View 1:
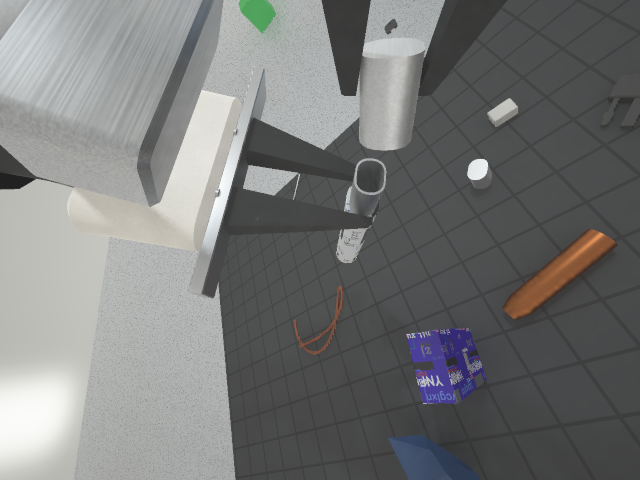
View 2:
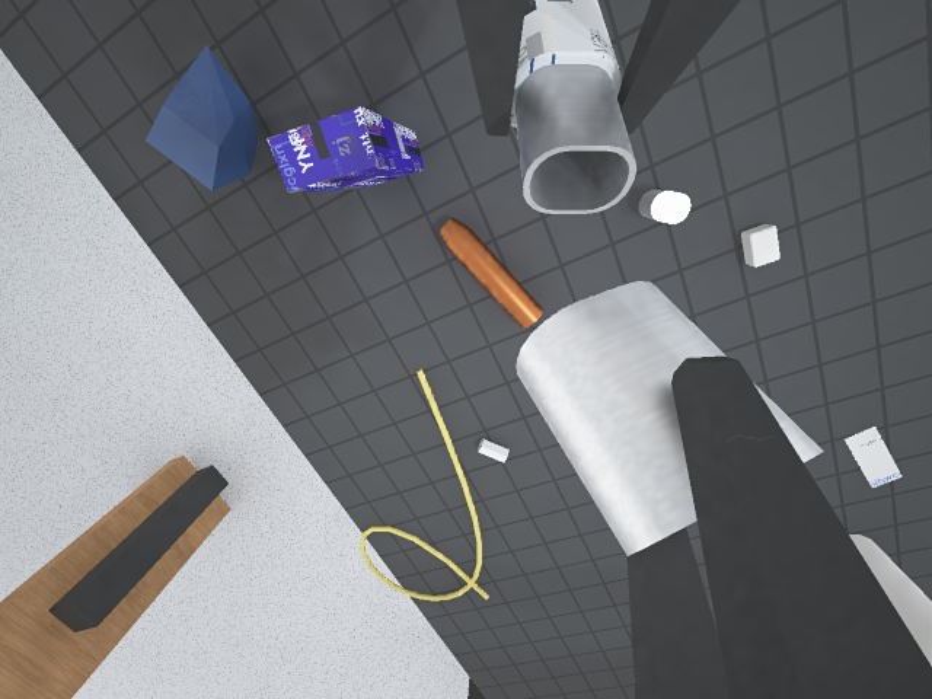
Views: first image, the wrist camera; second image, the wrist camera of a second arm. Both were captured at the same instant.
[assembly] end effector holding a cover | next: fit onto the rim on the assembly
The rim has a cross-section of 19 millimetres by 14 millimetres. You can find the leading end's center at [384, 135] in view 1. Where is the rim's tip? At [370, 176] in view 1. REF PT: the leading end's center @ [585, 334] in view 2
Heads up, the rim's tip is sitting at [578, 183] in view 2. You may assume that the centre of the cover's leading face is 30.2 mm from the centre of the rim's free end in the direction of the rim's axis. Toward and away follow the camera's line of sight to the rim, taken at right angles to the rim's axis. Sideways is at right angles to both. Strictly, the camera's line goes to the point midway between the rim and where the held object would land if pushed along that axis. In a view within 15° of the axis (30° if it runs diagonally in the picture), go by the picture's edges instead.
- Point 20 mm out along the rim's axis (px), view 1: [379, 147]
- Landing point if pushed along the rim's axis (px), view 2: [561, 182]
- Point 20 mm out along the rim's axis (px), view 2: [595, 275]
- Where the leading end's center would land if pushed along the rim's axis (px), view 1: [369, 181]
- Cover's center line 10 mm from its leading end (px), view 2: [631, 391]
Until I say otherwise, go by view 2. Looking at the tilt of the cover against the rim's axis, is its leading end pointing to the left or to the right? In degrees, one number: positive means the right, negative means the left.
-25
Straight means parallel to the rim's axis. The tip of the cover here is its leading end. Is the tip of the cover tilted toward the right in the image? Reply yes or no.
no
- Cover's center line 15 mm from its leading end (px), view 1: [388, 86]
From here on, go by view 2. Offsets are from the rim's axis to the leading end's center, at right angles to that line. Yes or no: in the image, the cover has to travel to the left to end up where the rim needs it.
No
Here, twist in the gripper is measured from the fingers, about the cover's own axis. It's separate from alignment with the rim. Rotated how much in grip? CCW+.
-9°
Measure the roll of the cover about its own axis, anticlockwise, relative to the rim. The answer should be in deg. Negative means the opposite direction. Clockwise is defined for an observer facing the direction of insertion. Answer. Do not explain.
-1
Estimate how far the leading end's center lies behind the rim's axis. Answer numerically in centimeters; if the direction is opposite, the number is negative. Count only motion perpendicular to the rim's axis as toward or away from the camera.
-0.1
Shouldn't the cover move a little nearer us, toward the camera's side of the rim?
No
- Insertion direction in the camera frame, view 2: [0.00, -0.89, 0.46]
